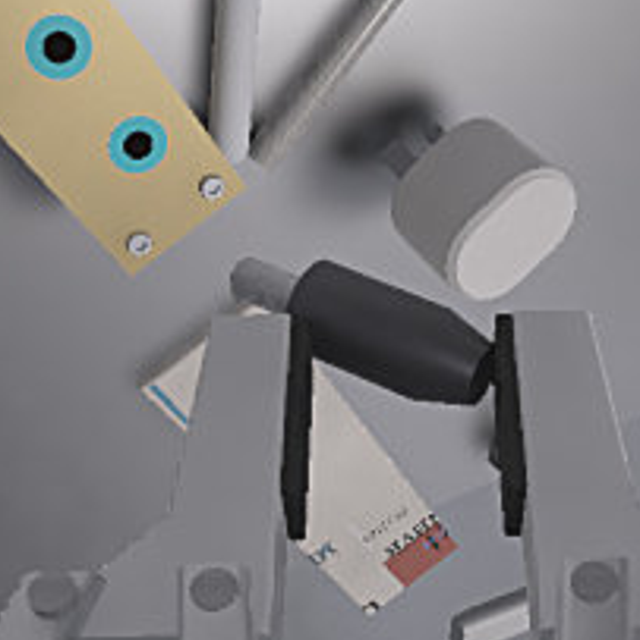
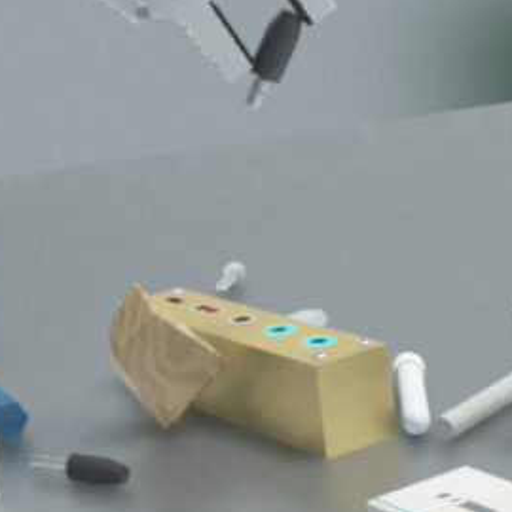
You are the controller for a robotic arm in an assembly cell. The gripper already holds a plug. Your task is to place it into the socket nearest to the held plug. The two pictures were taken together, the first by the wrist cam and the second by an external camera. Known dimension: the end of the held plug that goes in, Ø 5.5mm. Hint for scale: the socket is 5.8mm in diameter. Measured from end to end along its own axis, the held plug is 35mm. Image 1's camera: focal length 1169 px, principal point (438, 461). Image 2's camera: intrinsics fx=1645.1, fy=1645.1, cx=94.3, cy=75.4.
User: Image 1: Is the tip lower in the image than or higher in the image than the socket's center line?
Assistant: Higher

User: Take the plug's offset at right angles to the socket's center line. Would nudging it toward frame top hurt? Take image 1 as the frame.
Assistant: Yes

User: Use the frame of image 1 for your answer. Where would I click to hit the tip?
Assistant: (238, 275)

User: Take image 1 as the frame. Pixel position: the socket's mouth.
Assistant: (59, 47)

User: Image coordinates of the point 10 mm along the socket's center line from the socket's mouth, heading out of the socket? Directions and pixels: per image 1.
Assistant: (76, 70)

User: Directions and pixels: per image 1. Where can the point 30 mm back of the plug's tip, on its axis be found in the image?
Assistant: (445, 360)

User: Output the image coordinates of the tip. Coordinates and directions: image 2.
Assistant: (250, 105)

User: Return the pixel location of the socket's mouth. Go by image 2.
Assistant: (278, 329)

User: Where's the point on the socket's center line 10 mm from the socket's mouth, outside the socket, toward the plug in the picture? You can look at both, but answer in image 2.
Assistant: (275, 302)

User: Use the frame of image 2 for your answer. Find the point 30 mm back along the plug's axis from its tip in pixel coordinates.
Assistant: (286, 26)

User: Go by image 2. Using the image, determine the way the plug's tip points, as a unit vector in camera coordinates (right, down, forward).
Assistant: [-0.39, 0.91, 0.12]

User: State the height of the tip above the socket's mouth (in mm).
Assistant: 79.2 mm

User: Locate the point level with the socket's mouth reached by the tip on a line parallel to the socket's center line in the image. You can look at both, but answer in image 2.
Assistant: (278, 328)

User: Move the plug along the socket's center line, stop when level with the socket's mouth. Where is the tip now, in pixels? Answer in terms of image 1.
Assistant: (57, 39)

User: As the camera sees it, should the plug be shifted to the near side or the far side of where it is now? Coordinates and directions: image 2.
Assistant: the near side

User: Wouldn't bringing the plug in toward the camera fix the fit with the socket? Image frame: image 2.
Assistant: Yes
